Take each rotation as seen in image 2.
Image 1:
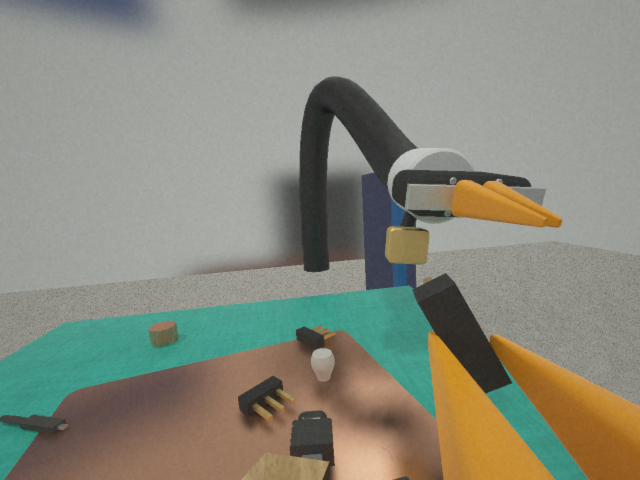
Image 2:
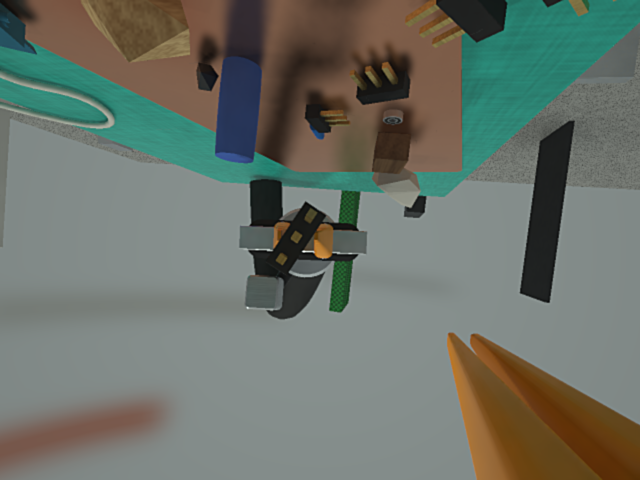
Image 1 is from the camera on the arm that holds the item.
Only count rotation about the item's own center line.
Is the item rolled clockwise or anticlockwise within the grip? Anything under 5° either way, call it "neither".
Clockwise

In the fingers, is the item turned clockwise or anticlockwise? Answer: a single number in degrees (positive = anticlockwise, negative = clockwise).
-31

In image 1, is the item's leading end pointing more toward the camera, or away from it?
Away
